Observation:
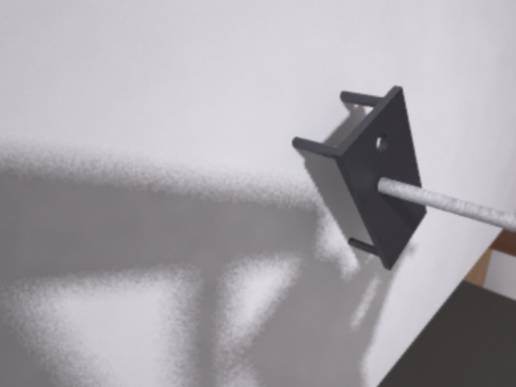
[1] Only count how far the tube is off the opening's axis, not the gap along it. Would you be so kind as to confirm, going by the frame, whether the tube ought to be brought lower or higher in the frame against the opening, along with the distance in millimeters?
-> Higher, 17.0 mm

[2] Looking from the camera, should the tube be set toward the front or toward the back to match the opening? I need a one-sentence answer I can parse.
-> It should be set toward the front.

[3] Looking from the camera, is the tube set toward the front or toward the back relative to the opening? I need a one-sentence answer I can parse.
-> It is set toward the back.

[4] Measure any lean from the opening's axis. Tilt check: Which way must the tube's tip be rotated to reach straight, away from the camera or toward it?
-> The tip must be rotated 10° away from the camera.

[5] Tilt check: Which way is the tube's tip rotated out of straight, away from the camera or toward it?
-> The tip is rotated 10° toward the camera.

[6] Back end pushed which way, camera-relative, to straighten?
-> Toward the camera.
